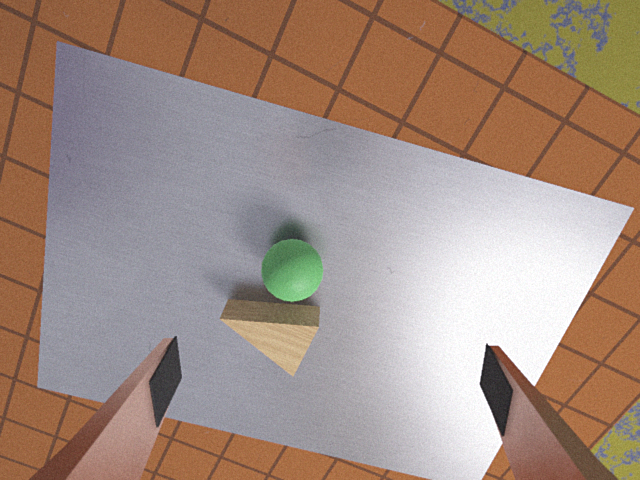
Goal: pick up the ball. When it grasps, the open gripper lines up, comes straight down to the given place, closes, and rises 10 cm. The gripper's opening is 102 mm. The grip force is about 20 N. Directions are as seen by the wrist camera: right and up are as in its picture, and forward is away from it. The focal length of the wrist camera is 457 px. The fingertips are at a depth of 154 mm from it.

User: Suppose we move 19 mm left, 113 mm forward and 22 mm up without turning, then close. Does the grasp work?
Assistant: Yes.
